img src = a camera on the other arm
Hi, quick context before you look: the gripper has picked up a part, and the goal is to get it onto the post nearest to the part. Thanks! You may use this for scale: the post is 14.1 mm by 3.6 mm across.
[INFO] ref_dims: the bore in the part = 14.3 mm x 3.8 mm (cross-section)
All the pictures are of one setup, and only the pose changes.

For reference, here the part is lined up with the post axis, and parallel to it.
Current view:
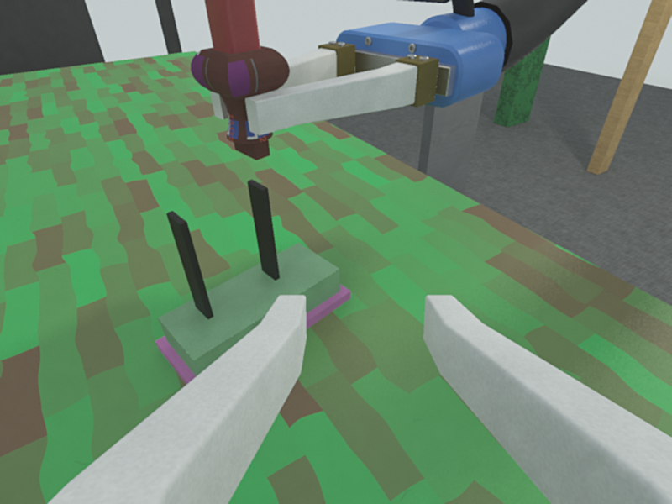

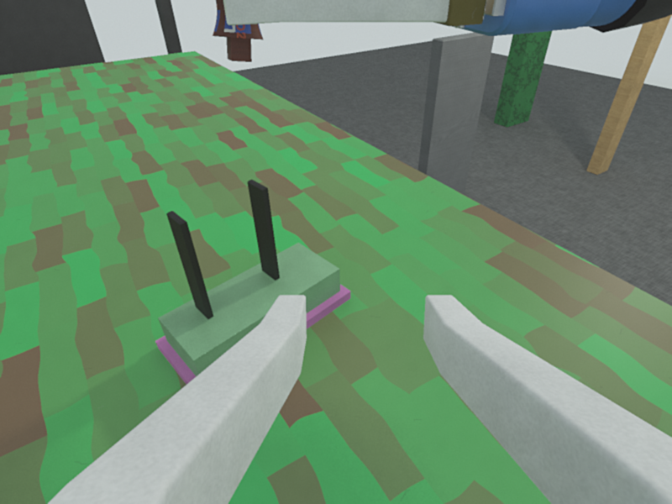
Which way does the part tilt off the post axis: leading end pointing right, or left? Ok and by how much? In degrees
left, 7°
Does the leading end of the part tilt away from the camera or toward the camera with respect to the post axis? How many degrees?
toward, 9°
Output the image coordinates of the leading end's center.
(239, 60)
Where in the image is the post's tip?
(257, 183)

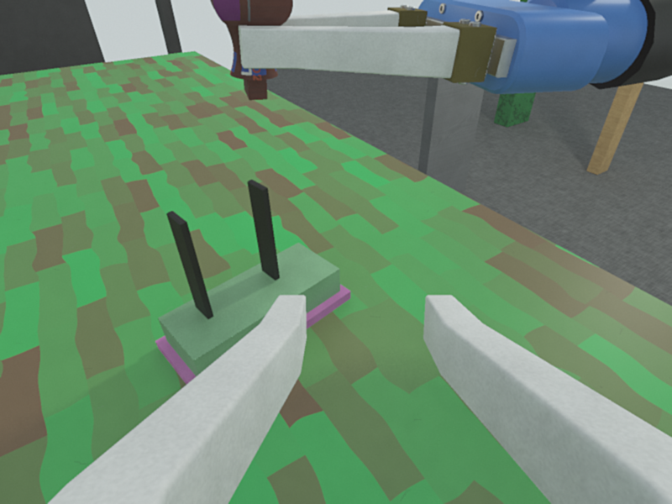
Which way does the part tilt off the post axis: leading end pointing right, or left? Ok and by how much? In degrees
left, 4°
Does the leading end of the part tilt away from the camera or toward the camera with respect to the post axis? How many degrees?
0°
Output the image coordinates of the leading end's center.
(255, 94)
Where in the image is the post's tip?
(257, 183)

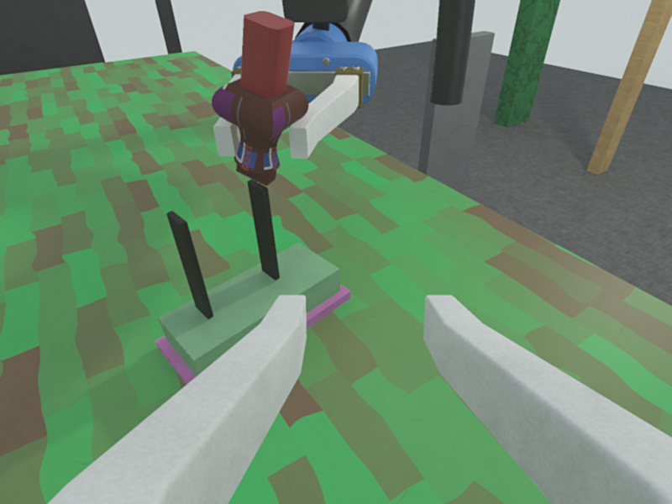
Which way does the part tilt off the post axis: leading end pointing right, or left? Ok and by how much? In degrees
left, 11°
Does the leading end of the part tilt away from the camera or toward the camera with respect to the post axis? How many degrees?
away, 11°
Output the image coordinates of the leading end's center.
(255, 175)
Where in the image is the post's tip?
(257, 183)

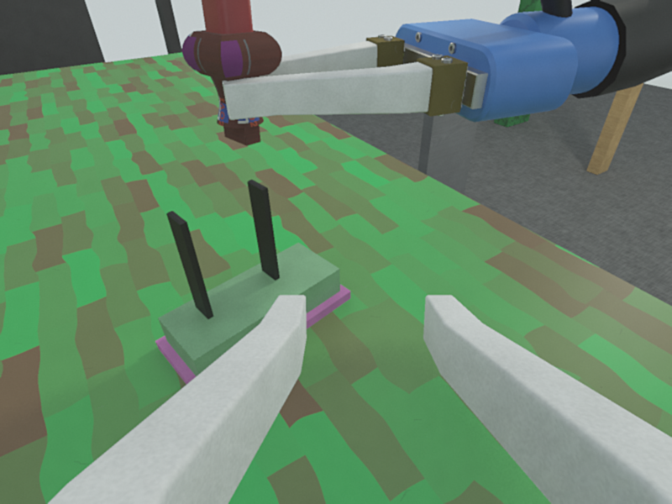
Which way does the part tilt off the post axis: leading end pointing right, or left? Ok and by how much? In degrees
left, 2°
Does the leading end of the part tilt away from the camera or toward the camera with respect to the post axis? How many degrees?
toward, 3°
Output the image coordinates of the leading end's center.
(242, 139)
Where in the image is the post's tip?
(257, 183)

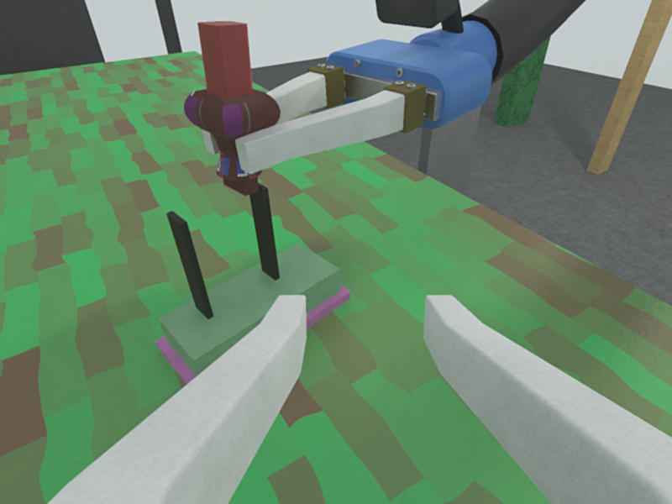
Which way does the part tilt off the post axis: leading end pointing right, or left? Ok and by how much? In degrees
left, 3°
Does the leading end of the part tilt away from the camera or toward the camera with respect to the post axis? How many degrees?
toward, 2°
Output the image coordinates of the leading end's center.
(241, 187)
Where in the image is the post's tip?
(257, 183)

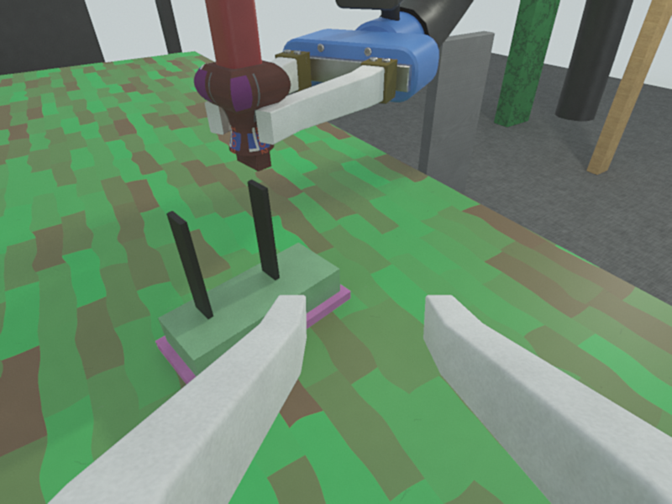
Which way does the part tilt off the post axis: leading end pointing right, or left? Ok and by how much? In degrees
0°
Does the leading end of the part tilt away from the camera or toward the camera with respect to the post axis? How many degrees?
0°
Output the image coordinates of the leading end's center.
(254, 163)
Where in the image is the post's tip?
(257, 183)

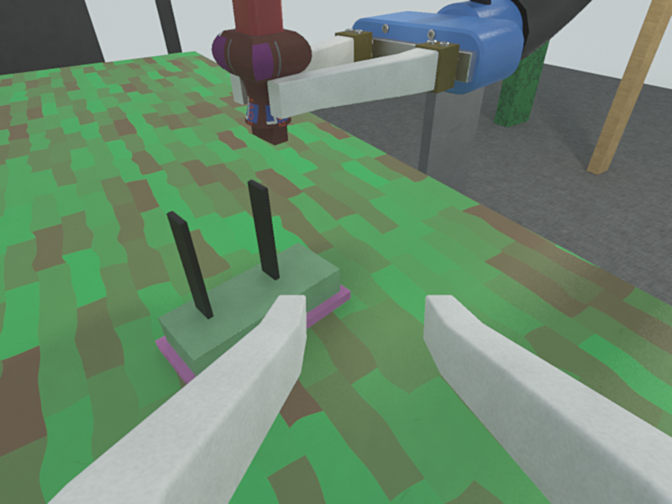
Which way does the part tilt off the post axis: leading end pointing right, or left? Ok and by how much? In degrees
left, 1°
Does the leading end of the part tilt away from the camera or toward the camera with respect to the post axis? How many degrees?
away, 2°
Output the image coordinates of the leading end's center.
(270, 137)
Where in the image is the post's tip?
(257, 183)
